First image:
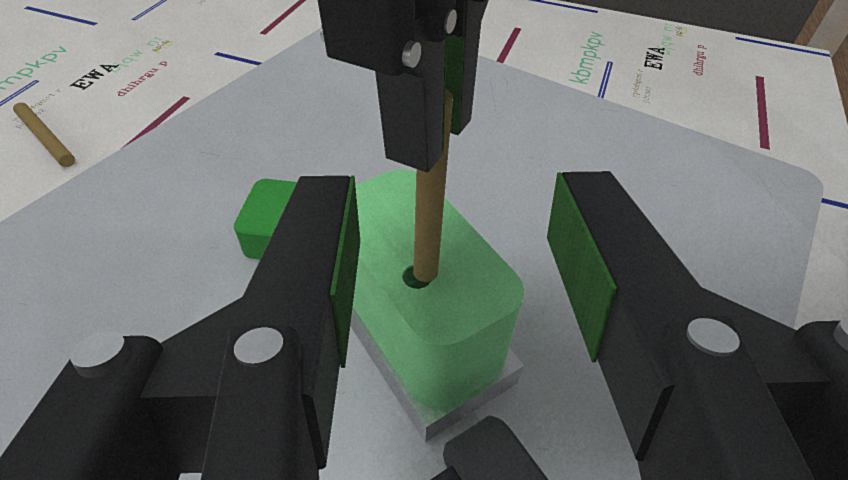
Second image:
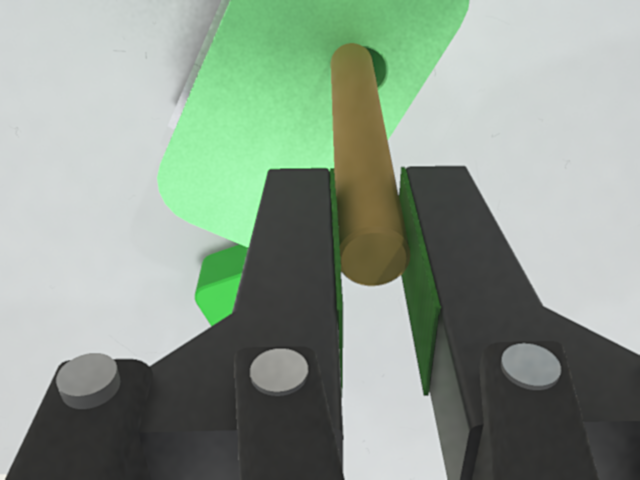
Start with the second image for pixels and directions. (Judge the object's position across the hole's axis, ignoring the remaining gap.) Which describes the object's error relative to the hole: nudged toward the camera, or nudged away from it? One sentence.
It's nudged toward the camera.

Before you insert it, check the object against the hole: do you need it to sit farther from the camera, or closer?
Farther

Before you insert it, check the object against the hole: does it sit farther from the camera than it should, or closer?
Closer

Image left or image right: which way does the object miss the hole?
Image left
